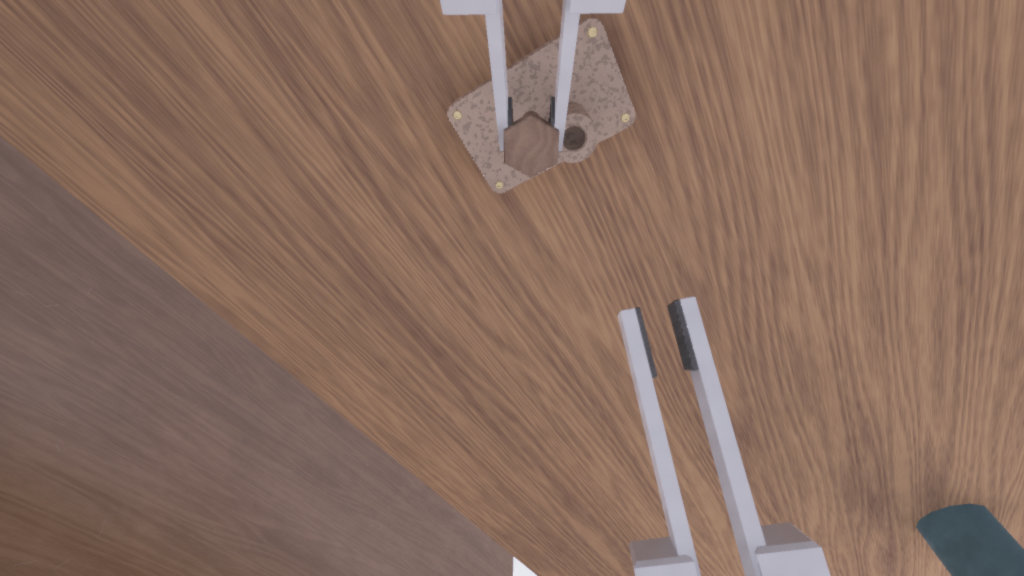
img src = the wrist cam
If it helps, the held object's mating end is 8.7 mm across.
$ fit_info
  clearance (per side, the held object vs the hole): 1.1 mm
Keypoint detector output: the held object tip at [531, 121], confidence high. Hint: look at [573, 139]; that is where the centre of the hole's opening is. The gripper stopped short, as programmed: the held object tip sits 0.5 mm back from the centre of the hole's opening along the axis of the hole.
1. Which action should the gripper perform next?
Tilt the held object's tail end 5° toward the top of the picture, pivoting on its tip. Move the held object 19.5 mm right and 7.7 mm toward the bottom of the picture. Then push it straight in.
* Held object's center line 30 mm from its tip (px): [531, 145]
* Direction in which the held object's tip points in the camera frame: [0.03, -0.63, 0.78]
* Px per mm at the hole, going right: 2.2
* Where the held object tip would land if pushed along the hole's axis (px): [531, 120]
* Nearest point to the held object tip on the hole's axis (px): [573, 139]
